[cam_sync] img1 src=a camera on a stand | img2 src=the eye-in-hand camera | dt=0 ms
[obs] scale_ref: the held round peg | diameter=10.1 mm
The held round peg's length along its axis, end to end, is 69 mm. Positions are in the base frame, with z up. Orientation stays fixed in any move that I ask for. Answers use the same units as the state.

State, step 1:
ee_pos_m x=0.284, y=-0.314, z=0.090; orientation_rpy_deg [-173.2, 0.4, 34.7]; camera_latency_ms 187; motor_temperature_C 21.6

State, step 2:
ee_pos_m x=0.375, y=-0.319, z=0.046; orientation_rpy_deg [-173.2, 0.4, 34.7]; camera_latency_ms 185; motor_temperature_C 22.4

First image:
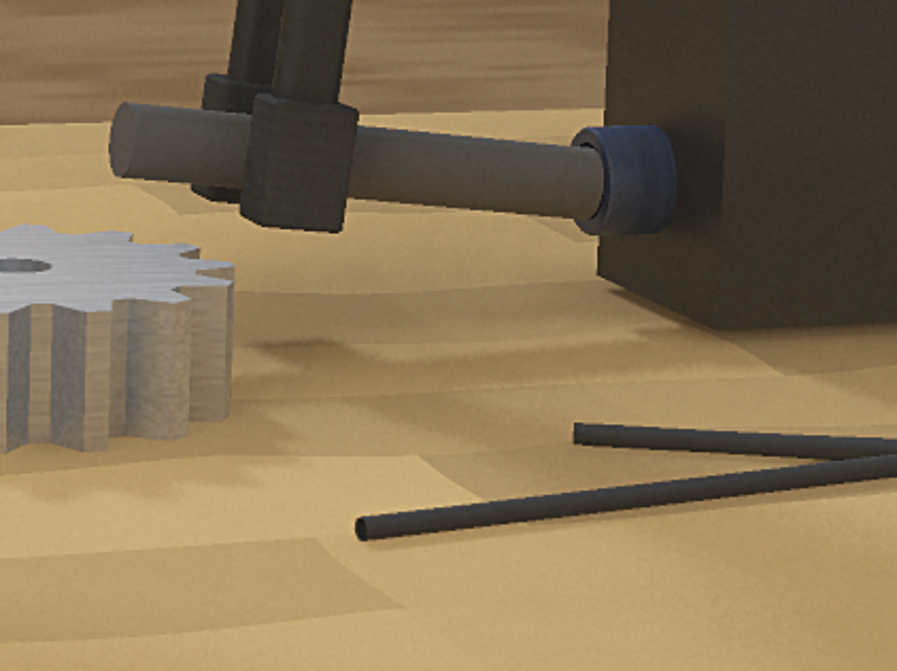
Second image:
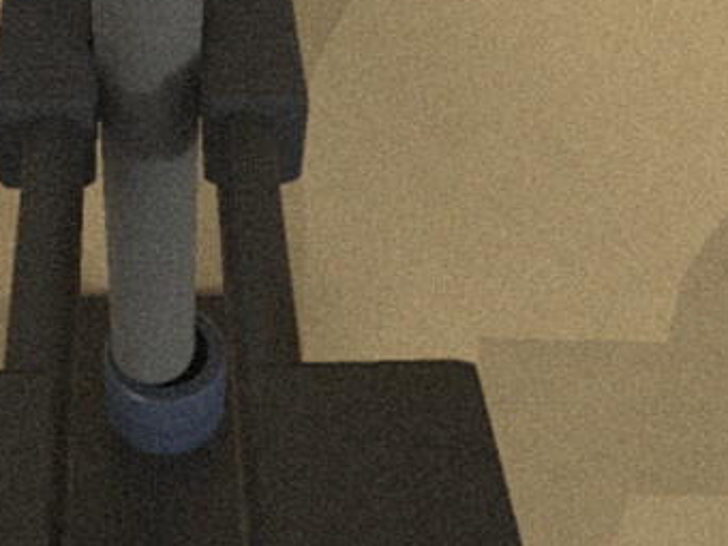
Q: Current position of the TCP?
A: x=0.375, y=-0.319, z=0.046
